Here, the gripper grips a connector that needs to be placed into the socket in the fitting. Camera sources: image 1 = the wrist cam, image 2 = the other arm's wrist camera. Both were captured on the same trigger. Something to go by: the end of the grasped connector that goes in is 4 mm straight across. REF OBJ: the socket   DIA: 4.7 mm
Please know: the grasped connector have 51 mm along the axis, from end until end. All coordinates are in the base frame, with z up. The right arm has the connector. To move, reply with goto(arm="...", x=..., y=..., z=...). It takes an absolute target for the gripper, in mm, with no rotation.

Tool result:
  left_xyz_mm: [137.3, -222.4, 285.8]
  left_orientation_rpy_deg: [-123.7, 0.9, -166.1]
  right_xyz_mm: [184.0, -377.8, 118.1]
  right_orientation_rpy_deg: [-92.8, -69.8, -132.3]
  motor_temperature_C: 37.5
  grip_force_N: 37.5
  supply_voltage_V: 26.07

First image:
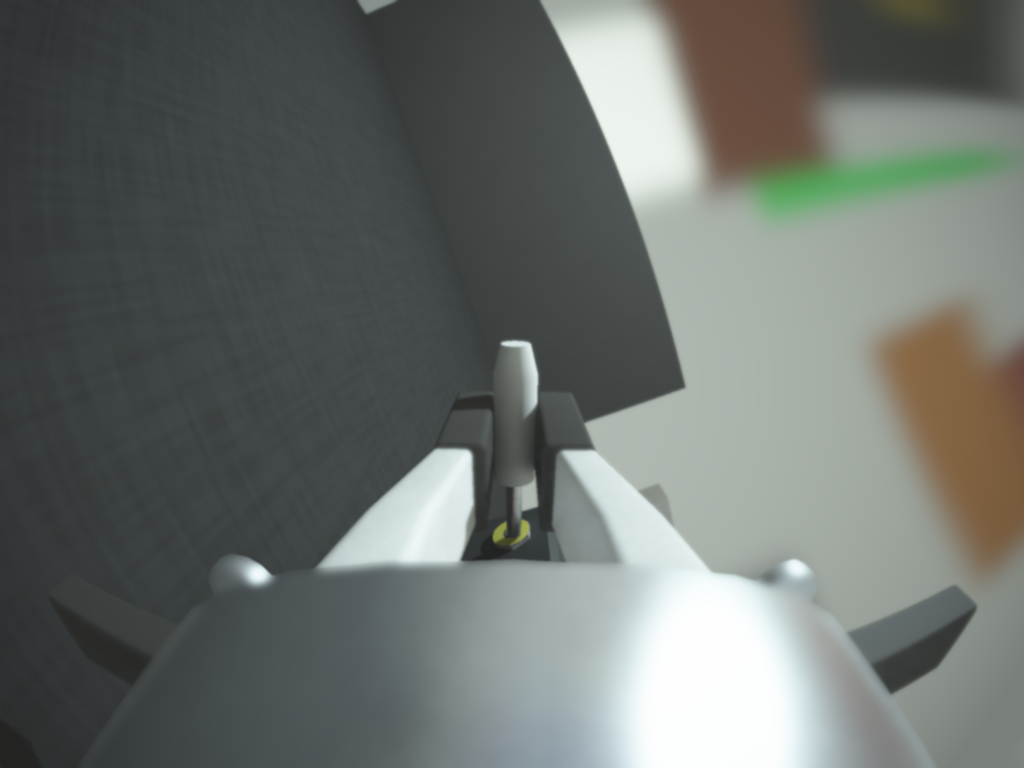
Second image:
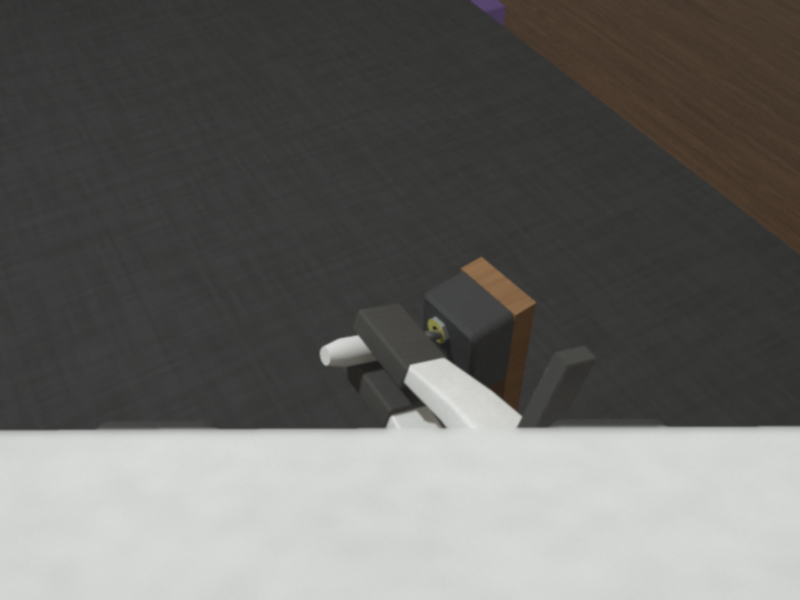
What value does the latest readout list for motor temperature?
37.5 C
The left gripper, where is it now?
[137.3, -222.4, 285.8]
